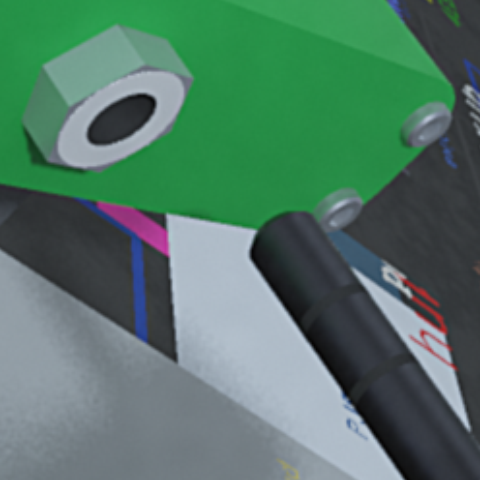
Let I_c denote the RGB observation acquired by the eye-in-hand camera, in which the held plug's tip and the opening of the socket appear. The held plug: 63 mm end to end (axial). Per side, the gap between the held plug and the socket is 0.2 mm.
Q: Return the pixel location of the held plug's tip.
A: x=275, y=229
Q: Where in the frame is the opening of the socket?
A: x=121, y=119
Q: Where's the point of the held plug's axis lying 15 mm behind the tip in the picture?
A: x=372, y=365
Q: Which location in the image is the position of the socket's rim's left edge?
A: x=87, y=141
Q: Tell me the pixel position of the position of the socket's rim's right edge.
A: x=155, y=97
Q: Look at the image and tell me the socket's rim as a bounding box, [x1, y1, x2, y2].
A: [86, 92, 156, 146]
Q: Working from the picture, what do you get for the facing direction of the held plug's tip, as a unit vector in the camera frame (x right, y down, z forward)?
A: [-0.59, -0.70, 0.40]
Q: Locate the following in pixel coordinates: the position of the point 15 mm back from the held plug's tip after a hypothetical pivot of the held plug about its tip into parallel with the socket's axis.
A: x=372, y=367
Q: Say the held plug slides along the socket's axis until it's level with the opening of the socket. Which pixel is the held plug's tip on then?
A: x=177, y=87
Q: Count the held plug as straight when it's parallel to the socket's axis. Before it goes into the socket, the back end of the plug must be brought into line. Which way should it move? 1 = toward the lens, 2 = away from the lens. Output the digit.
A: 2
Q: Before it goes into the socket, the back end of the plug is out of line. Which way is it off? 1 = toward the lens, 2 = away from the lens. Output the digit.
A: 1
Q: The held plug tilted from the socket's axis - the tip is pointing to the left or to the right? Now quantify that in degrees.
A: 1 degree left
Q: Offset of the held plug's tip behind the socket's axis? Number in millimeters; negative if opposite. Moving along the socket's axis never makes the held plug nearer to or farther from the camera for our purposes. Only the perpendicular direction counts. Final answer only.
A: +0.7
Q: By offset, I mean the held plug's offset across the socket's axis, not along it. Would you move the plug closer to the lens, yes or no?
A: Yes
